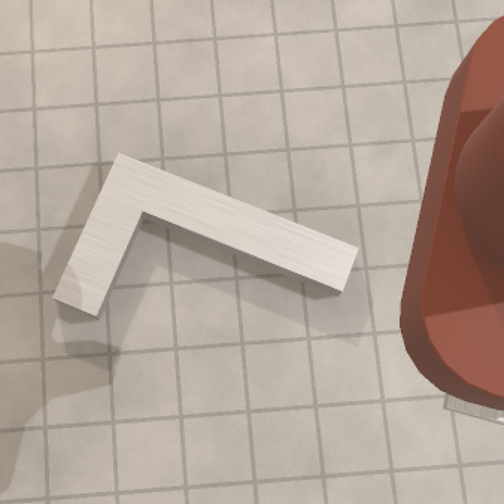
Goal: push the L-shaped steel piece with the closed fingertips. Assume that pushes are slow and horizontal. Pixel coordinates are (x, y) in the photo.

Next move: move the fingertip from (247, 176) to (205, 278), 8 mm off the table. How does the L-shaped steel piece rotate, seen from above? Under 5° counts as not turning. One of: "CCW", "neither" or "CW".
CW
